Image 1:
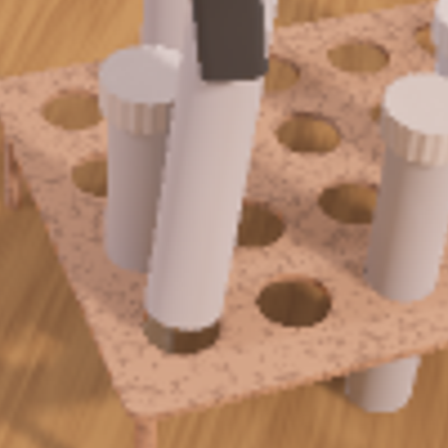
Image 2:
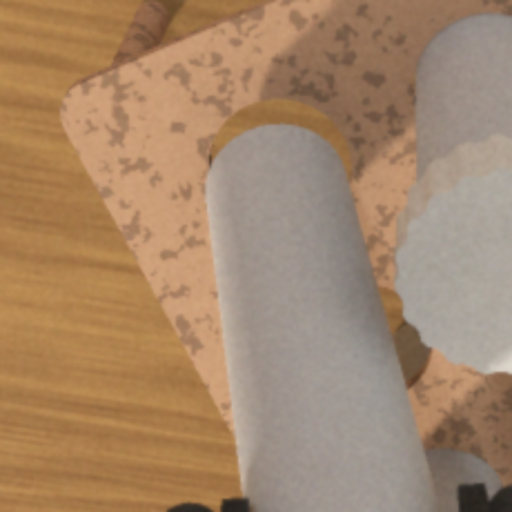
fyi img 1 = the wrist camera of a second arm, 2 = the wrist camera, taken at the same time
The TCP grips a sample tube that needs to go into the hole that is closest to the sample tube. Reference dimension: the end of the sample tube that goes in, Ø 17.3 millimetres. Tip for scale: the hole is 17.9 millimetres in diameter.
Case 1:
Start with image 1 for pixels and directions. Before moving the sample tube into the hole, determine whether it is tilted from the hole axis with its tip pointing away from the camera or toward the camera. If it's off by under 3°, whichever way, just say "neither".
Toward
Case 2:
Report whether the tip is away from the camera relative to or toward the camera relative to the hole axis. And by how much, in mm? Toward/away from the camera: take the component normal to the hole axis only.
0.2 mm toward
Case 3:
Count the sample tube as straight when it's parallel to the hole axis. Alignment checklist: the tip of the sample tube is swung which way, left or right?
left
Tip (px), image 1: (182, 309)
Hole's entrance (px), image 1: (181, 326)
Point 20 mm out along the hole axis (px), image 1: (186, 261)
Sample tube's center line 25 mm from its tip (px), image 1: (198, 214)
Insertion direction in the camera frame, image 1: [0.03, 0.76, 0.65]
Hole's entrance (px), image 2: (280, 167)
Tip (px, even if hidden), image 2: (275, 185)
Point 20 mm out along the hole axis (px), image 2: (268, 236)
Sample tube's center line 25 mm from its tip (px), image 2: (297, 293)
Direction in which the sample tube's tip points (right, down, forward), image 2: [-0.12, -0.58, 0.80]
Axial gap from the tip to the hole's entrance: 5.6 mm
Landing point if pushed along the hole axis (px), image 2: (279, 166)
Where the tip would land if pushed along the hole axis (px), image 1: (181, 326)
